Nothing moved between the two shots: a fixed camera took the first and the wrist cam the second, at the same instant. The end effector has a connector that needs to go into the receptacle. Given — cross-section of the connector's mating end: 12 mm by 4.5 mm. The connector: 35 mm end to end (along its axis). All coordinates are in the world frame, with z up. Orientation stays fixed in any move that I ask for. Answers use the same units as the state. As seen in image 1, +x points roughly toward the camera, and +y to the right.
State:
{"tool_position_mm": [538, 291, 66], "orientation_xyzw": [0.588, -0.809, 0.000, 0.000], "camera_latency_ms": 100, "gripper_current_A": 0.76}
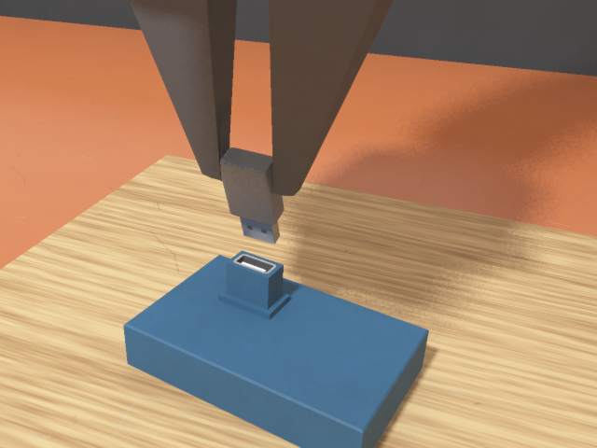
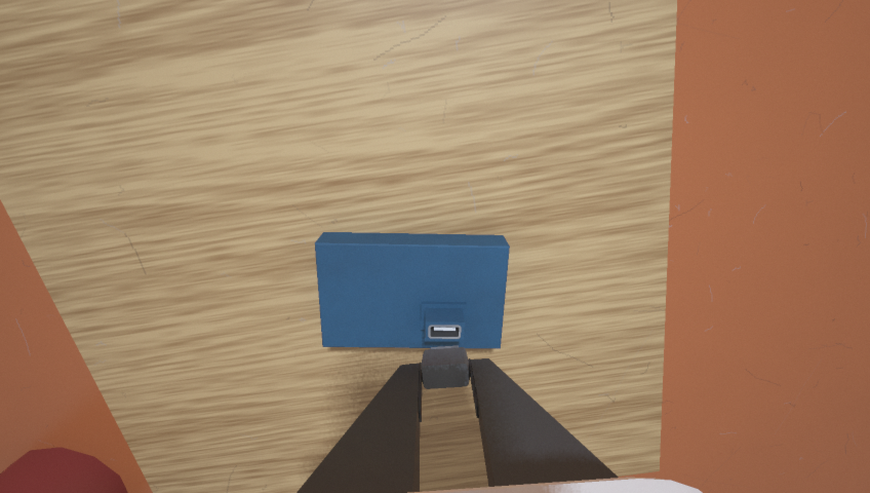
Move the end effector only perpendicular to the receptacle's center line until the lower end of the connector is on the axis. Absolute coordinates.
[542, 289, 66]
